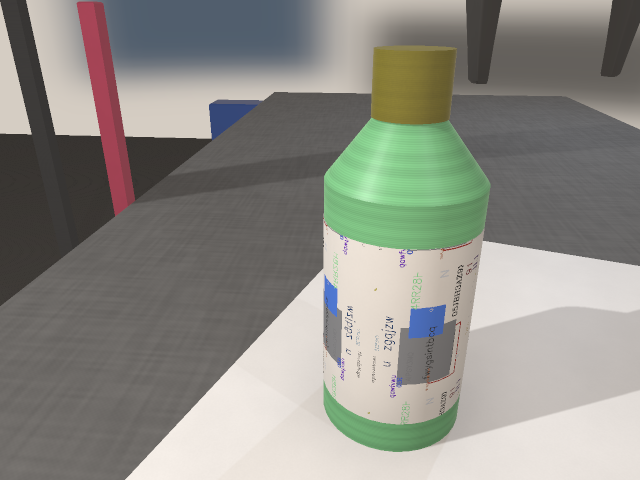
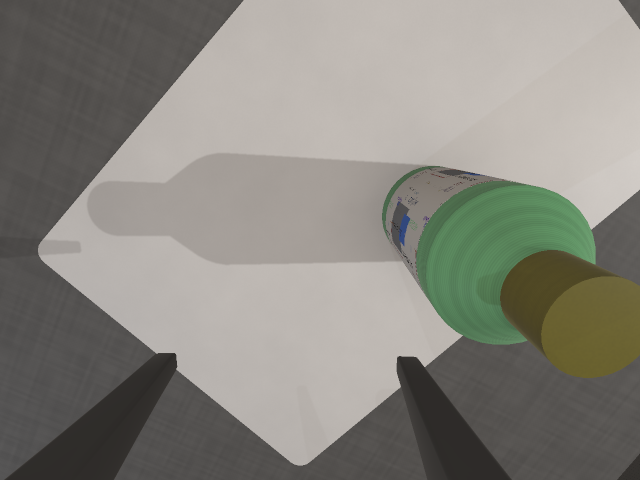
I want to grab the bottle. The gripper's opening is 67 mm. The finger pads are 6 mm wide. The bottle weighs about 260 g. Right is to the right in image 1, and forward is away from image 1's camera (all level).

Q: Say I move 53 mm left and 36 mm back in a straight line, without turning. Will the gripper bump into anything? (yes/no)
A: yes
